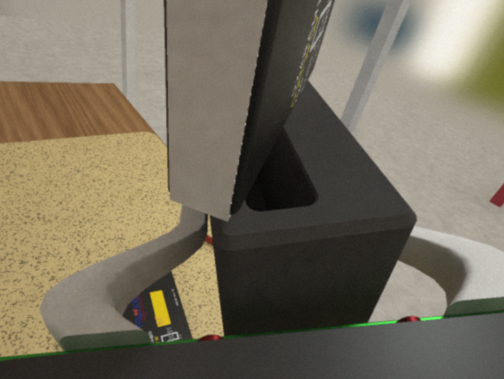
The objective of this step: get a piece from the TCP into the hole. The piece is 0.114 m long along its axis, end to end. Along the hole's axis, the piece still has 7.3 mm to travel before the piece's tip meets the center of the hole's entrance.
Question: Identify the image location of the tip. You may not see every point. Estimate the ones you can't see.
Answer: (261, 115)

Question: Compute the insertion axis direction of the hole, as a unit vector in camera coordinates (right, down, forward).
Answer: [-0.01, 0.74, 0.67]

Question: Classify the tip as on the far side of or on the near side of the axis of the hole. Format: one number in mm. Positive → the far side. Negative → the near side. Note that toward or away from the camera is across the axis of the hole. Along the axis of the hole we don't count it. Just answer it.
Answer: -10.4

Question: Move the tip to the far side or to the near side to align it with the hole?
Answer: Far side

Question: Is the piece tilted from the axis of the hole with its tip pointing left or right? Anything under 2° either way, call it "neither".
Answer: Left

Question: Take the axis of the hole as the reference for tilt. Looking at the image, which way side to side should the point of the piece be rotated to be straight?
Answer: Right

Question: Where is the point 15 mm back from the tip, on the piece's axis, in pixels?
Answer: (277, 40)

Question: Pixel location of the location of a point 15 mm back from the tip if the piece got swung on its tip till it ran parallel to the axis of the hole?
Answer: (263, 37)

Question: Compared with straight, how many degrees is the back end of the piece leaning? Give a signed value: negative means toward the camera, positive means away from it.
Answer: -4°

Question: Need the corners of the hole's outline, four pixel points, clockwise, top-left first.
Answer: (215, 78), (256, 76), (320, 203), (248, 211)

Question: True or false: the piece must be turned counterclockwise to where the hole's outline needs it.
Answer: True

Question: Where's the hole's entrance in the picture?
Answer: (253, 123)

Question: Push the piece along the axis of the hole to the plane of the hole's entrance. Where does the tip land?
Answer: (260, 145)

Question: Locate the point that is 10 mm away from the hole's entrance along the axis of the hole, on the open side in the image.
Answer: (253, 83)

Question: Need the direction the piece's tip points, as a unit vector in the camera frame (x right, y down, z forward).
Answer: [-0.19, 0.67, 0.72]
